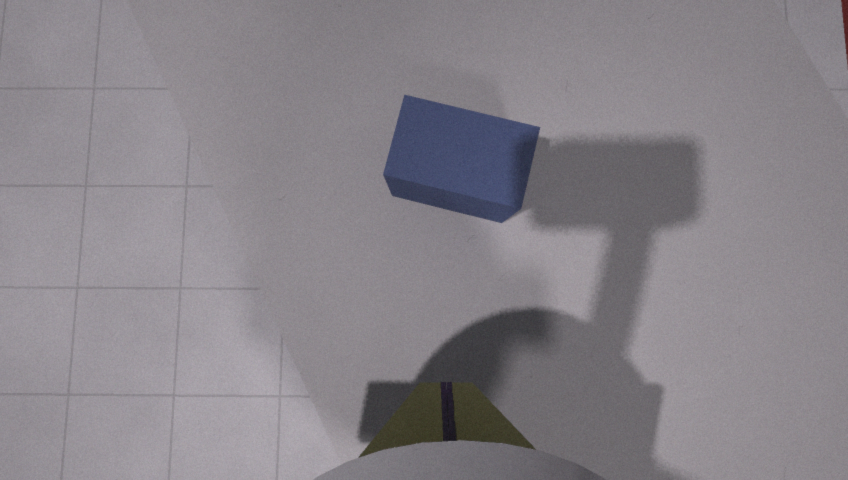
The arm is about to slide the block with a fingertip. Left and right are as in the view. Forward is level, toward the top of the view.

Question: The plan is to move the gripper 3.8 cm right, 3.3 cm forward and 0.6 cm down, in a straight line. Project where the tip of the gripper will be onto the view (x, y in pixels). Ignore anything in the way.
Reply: (559, 279)

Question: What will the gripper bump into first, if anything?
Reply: Nothing
